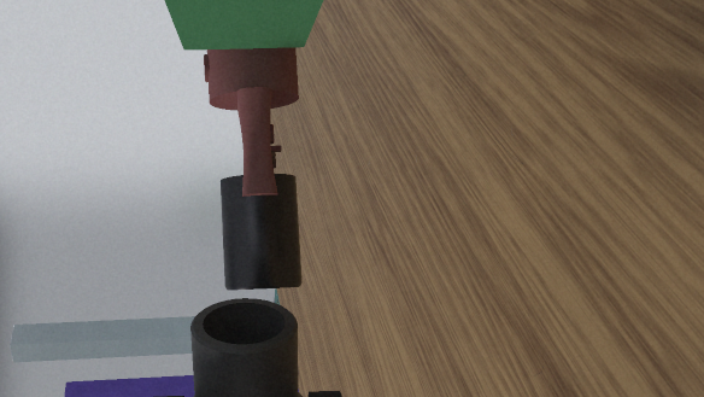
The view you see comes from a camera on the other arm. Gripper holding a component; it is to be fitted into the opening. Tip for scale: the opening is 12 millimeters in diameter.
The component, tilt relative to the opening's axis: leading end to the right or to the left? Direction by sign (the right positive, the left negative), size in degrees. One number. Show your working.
Leading end at [263, 288]
30 mm back along its center line: [253, 84]
If it were straight, that would be at [258, 82]
The difference has a component of 4.2 px to the left
At about 7.14 px/mm, that's 4.2 / 7.14 = 0.6 mm
Its back end leans asin(0.6 / 30) = 1° that way, so its leading end points to the right
Final answer: +1
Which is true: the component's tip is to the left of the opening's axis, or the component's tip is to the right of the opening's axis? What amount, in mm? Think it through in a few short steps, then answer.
Leading end at [263, 288], opening at [243, 322]
Gap along the axis ≈ 5.4 mm
Pushed straight in, it lands at [264, 321]
Its miss has a component of 20.7 px to the right
Scale that way ≈ 6.86 px/mm
Offset = 20.7 / 6.86 = 3.0 mm
Final answer: 3.0 mm right
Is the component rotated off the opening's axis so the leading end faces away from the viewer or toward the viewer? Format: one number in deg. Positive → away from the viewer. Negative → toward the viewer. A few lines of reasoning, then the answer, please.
If it were straight, the component would be seen about 63° from end-on
It's seen about 89° from end-on
Its back end leans 89 - 63 = 26° away from the viewer, so its leading end points toward the viewer
Final answer: -26
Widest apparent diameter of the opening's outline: 82 px
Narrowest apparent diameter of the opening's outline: 41 px
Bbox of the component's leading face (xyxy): [227, 286, 300, 290]
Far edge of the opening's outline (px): [243, 302]
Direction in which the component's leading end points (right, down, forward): [0.05, 0.99, -0.14]
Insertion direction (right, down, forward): [0.04, 0.95, 0.31]
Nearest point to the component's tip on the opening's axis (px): [242, 288]
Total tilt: 26°
